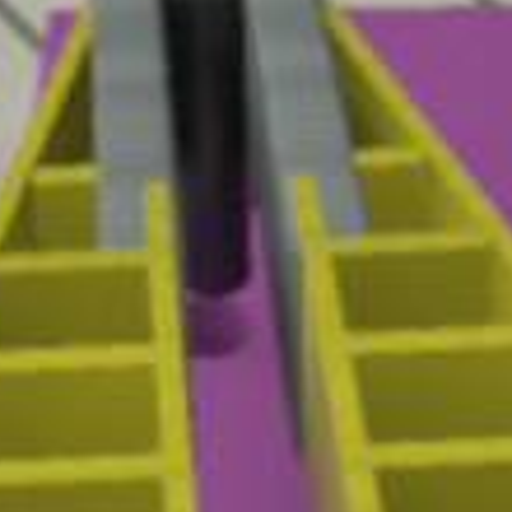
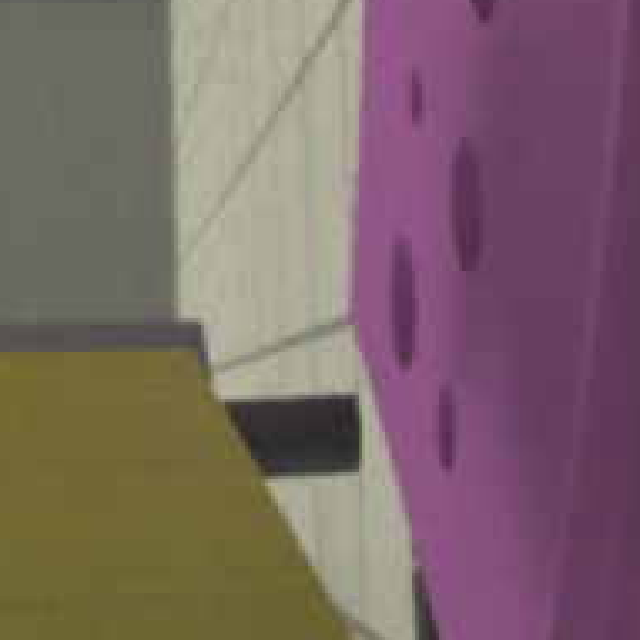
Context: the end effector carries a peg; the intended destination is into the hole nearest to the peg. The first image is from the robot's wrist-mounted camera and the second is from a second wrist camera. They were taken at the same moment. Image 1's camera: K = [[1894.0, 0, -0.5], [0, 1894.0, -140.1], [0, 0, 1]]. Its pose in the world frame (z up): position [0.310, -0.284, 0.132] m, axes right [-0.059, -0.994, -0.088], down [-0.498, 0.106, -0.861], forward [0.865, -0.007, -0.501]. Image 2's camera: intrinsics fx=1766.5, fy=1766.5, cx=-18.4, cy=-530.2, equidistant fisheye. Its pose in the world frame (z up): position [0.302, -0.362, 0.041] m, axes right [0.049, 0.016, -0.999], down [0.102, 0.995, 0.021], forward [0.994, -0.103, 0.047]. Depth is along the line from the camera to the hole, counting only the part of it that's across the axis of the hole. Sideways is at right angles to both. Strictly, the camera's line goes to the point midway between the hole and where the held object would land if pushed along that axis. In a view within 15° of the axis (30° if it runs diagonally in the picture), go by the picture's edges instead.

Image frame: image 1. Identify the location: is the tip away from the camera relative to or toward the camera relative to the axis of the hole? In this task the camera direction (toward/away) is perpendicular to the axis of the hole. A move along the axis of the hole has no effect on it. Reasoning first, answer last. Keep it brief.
Image 1: tip at (213, 270), hole at (208, 327)
Image 2: tip at (355, 433), hole at (446, 426)
Let g be the gap along the axis, d the offset away from image 1's camera, and s the offset to the right in image 1
s ≈ 0.6 mm
In image 1 it looks 4.7 mm out along the axis: 0.72 g + 0.7 d = 4.7
In image 2 it looks 7.1 mm out along the axis: 0.98 g + 0.17 d - 0.11 s = 7.1
Solving: g = 7.5 mm, d = -1.0 mm
Final answer: toward
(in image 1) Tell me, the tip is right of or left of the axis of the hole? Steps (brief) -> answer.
Tip at (213, 270), hole at (208, 327)
Gap along the axis ≈ 7.4 mm
Pushed straight in, it lands at (216, 334)
Its miss has a component of 7.1 px right
Scale that way ≈ 11.46 px/mm
Offset = 7.1 / 11.46 = 0.6 mm
Final answer: right
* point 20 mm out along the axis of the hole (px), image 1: (200, 149)
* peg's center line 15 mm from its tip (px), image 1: (207, 132)
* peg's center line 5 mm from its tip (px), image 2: (292, 437)
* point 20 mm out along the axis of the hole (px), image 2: (194, 442)
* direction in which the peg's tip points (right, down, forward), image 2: [1.00, -0.02, -0.05]
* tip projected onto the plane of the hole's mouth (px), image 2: (448, 426)
